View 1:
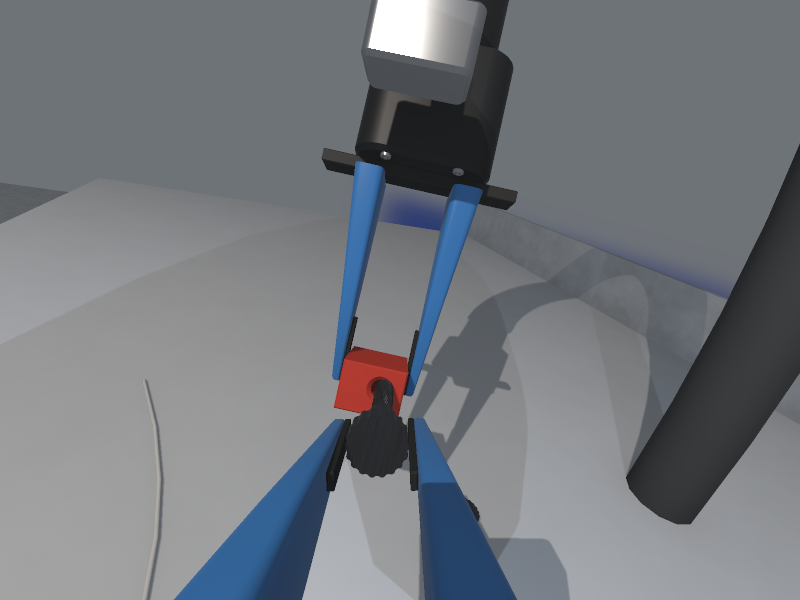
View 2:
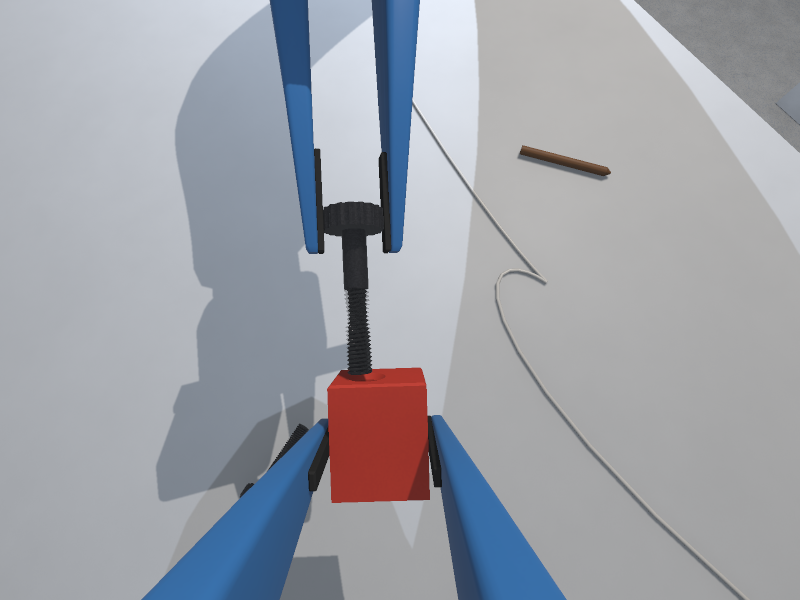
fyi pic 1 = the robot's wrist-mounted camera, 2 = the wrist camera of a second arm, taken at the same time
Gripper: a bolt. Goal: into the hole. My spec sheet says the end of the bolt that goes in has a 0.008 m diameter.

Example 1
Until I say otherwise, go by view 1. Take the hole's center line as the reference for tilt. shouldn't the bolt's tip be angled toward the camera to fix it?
no
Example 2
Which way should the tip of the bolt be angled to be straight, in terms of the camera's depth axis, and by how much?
Away from the camera, 3°
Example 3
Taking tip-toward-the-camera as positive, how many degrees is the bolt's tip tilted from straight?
3 degrees
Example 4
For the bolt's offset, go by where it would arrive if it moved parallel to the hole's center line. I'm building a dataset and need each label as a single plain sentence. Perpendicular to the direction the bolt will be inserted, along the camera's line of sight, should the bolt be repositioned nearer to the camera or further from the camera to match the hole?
It should be repositioned further from the camera.
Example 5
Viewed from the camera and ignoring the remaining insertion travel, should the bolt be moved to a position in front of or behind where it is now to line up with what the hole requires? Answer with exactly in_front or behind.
behind
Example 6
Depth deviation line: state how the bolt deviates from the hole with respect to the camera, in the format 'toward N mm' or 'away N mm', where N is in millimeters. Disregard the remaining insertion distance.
toward 1.7 mm
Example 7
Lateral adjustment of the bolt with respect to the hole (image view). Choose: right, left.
Left
